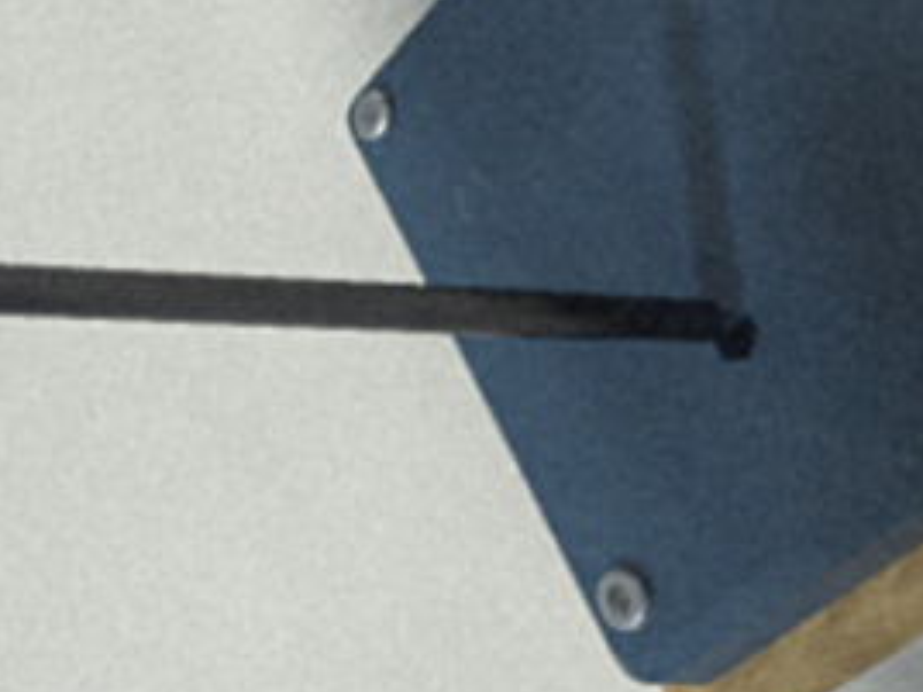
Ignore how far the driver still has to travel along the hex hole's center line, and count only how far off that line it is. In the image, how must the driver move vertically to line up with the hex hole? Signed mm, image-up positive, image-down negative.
-1 mm

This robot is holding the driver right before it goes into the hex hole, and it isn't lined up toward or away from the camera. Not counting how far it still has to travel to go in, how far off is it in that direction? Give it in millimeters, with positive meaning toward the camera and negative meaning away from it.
-1 mm

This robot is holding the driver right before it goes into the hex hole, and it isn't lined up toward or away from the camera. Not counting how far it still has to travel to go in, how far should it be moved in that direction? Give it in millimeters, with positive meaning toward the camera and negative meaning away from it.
+1 mm

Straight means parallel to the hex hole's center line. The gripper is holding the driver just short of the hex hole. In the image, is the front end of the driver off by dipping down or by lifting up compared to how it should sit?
up

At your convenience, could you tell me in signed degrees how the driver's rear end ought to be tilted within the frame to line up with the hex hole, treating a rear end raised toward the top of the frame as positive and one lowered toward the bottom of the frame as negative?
+2.8°

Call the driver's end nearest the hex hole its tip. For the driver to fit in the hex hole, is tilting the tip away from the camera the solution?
Yes

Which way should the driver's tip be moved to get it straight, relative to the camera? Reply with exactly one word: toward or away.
away
